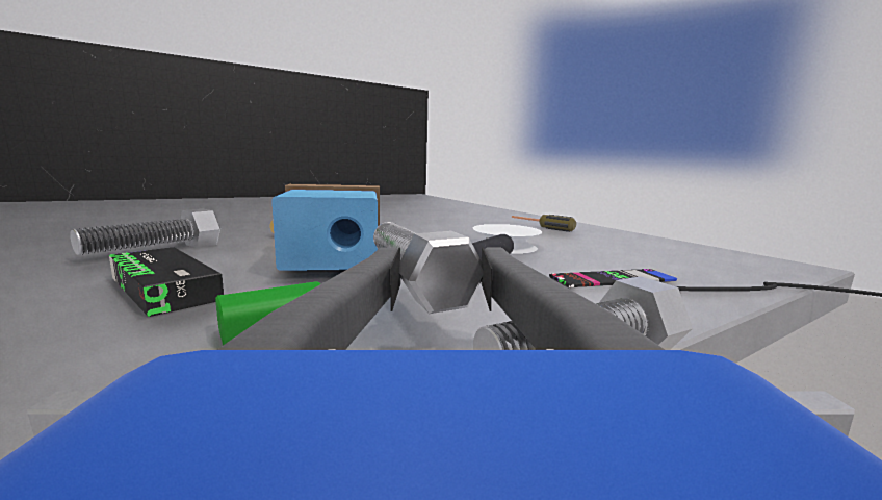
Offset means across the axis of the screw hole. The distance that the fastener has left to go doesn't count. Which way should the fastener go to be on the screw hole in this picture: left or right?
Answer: left
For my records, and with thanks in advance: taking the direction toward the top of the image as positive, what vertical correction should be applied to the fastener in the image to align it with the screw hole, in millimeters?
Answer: -1.3 mm
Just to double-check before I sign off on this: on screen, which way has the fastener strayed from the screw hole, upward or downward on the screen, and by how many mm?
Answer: Upward, 1.3 mm
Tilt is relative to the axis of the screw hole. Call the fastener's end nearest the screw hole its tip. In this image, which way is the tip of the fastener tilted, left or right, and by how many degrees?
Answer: Left, 13 degrees
